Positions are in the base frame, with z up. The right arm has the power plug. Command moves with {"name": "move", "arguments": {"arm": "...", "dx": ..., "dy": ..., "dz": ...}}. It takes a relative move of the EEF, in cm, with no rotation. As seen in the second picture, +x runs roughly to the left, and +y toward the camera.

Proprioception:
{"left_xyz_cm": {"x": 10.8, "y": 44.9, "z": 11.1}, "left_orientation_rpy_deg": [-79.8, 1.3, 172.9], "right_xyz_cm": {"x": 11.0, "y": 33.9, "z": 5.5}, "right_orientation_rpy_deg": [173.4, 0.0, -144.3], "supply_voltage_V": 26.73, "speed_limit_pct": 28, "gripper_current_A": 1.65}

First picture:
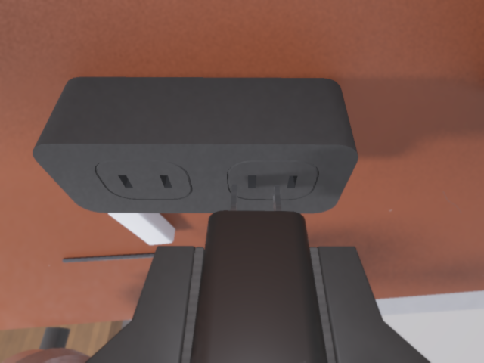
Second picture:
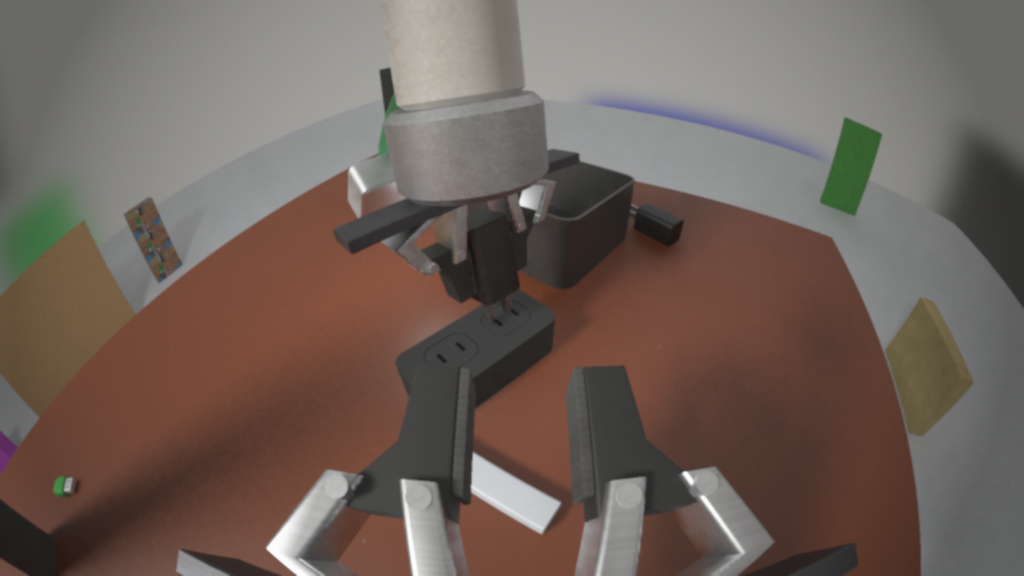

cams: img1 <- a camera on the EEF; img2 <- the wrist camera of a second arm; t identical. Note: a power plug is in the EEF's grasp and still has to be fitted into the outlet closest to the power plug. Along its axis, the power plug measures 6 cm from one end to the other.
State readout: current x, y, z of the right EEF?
{"x": 11.0, "y": 33.9, "z": 5.5}
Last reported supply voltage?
26.73 V
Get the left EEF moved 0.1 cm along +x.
{"name": "move", "arguments": {"arm": "left", "dx": 0.1, "dy": 0.0, "dz": 0.0}}
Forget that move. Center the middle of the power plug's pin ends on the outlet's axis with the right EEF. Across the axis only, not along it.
{"name": "move", "arguments": {"arm": "right", "dx": -0.4, "dy": -0.3, "dz": 0.0}}
